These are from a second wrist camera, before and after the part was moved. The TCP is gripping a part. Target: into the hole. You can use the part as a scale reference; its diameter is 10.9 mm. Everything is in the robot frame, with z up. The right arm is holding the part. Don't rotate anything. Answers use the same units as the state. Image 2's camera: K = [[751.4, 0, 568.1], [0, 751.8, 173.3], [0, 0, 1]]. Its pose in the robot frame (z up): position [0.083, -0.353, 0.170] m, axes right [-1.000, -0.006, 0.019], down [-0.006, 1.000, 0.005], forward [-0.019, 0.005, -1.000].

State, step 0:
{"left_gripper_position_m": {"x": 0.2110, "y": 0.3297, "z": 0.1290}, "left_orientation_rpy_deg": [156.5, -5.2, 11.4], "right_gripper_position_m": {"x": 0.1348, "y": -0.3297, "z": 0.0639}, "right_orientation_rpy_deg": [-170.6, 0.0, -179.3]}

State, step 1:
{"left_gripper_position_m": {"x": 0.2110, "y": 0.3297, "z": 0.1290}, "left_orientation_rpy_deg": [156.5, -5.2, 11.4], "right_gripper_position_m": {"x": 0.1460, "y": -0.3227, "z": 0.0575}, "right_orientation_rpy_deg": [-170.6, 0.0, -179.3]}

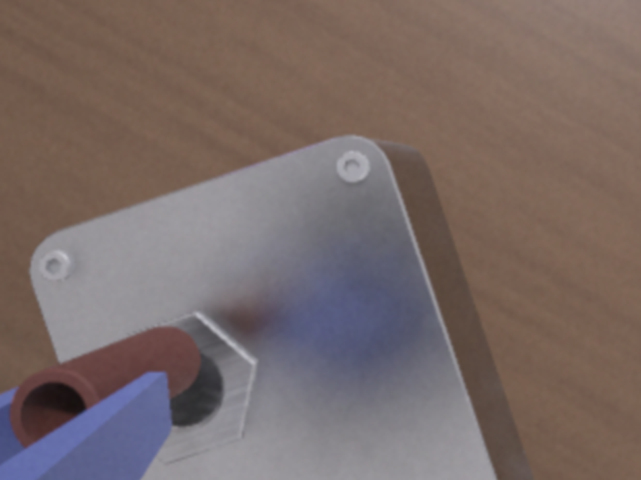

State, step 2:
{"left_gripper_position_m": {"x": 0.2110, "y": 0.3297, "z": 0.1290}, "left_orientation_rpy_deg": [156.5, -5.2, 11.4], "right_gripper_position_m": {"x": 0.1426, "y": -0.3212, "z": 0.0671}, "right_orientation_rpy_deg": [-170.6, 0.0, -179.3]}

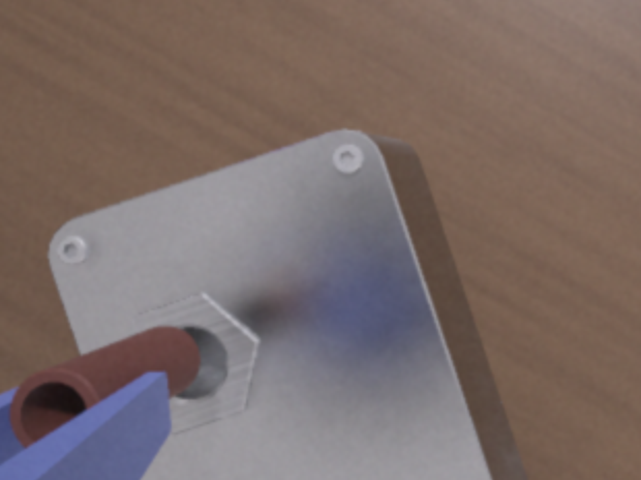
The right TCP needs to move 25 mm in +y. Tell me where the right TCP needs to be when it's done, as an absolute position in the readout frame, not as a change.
{"x": 0.1426, "y": -0.2962, "z": 0.0671}
